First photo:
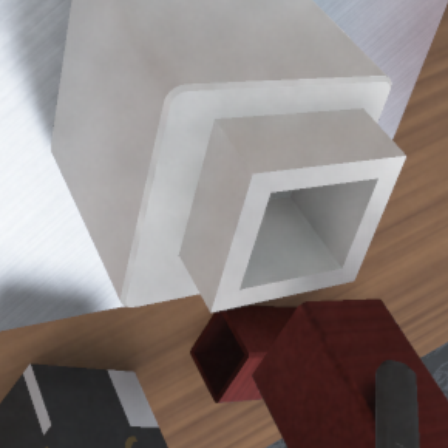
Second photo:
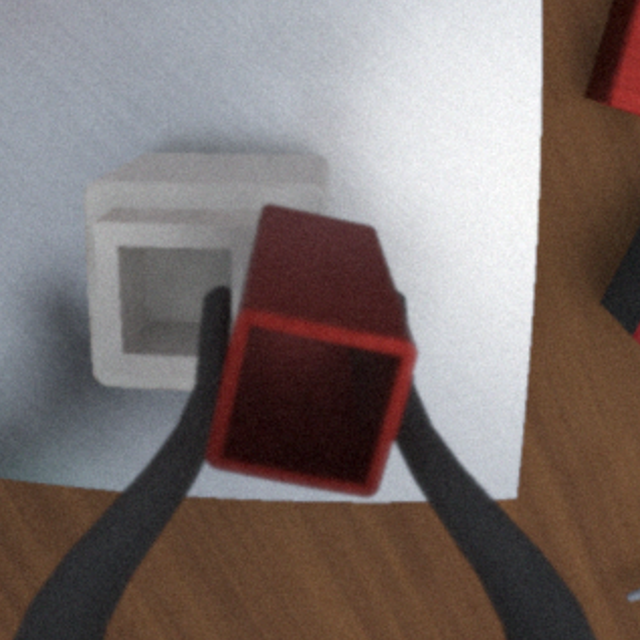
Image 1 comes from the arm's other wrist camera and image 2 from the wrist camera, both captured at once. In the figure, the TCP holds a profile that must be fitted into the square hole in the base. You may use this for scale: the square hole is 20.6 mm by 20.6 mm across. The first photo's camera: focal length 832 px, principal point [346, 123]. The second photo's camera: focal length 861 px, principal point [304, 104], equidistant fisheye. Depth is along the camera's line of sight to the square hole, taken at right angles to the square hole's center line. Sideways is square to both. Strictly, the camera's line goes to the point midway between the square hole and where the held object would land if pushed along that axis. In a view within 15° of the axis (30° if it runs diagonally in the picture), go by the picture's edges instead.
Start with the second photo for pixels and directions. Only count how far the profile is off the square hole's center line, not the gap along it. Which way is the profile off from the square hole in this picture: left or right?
right

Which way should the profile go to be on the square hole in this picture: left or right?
left

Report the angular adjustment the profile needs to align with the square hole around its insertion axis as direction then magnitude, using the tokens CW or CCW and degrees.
CCW 13

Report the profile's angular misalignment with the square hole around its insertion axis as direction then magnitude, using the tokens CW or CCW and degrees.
CW 13

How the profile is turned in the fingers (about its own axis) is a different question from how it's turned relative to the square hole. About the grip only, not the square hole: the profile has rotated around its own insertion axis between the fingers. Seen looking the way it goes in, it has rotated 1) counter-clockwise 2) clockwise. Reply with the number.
2

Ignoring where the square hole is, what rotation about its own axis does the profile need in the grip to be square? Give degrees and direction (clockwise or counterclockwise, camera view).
13° counterclockwise

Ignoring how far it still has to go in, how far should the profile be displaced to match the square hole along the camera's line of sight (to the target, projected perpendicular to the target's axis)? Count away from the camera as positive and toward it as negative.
+16.4 mm

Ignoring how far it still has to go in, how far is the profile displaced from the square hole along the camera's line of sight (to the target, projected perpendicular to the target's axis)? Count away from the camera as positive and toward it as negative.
-16.4 mm

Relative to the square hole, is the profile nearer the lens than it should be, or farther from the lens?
Nearer

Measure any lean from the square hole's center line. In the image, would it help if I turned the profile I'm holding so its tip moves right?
Yes

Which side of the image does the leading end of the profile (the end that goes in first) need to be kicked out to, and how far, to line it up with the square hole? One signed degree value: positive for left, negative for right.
-3°

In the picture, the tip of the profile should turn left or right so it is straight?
right
